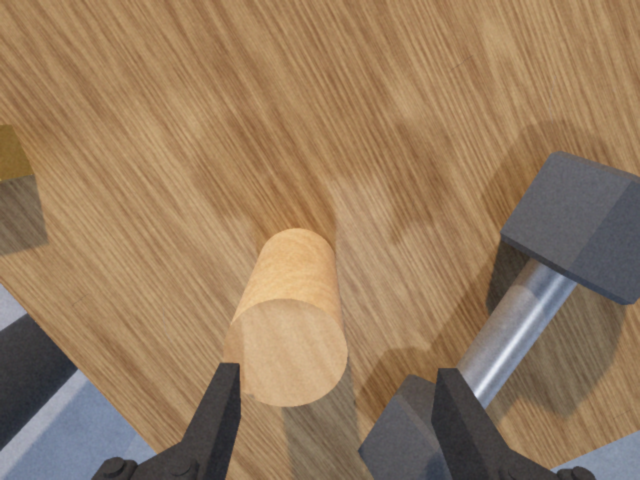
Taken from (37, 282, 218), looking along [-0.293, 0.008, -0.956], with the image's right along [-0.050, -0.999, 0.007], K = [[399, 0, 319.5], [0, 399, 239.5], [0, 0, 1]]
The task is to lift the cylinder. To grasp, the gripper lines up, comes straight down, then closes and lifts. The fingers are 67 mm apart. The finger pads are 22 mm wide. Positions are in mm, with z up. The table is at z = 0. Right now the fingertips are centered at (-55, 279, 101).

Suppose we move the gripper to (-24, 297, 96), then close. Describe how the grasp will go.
The fingers miss it, and close on air.
